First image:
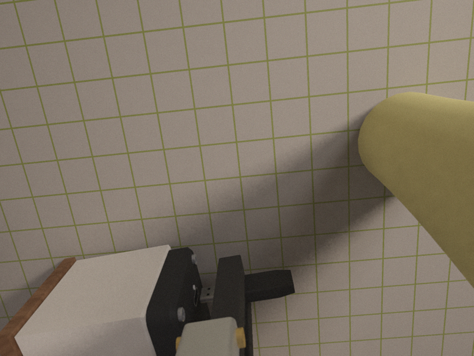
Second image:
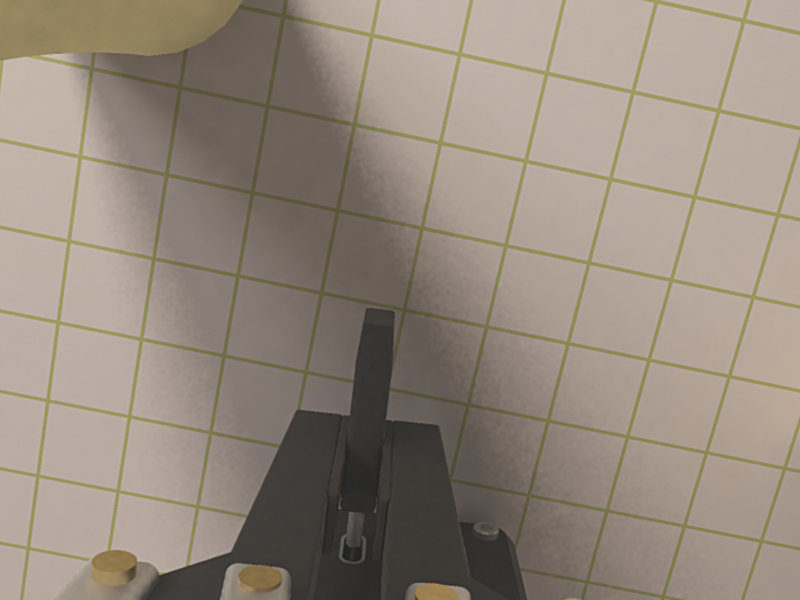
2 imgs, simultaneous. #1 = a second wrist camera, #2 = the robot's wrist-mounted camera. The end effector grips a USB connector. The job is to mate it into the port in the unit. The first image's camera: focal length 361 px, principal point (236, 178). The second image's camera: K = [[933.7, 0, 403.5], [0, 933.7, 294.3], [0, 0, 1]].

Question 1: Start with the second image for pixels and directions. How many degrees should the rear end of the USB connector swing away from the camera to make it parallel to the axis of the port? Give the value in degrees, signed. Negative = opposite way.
0

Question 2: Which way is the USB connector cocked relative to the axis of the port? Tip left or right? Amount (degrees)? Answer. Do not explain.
0°

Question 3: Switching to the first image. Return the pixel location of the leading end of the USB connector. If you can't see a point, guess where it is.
(201, 295)

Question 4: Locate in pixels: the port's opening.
(196, 296)

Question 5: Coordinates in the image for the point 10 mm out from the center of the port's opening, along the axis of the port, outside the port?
(220, 292)

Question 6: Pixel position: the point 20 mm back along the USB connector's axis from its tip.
(249, 287)

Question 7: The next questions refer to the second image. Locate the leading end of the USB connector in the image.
(354, 536)

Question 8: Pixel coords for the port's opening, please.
(352, 548)

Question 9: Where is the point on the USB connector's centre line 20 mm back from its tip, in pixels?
(367, 421)

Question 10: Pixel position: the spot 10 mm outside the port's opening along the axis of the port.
(359, 492)

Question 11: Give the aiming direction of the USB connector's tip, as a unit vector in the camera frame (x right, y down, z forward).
[-0.12, 0.97, 0.22]

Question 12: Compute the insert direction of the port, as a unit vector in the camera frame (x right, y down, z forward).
[-0.12, 0.97, 0.22]

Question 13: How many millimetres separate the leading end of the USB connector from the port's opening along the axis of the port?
2.1 mm

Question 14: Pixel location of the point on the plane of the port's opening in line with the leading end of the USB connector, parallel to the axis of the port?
(352, 547)

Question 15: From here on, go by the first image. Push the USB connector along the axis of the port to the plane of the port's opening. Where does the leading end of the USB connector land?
(196, 296)
